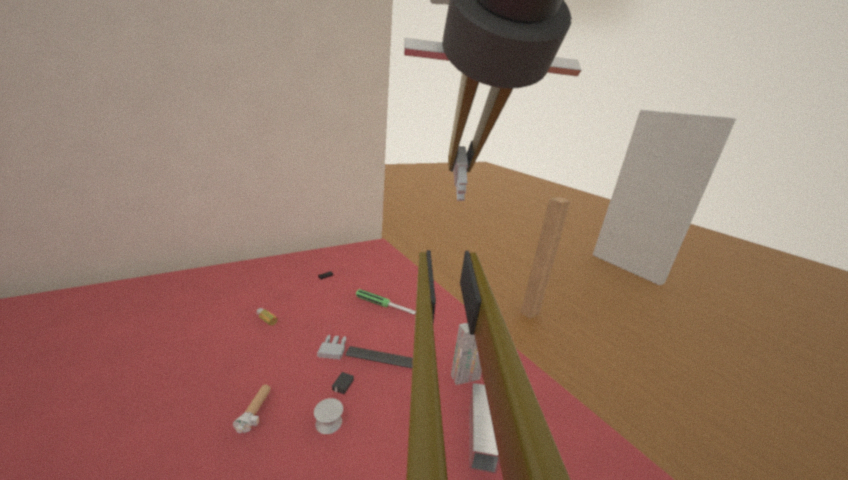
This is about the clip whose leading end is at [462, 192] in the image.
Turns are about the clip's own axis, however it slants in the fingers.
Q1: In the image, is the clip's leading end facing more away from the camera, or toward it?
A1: toward
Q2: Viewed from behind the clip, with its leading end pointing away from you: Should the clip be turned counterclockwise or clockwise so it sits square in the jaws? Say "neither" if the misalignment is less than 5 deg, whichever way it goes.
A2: counterclockwise
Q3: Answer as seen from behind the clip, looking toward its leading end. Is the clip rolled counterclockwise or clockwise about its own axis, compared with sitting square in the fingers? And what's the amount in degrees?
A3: clockwise, 8 deg
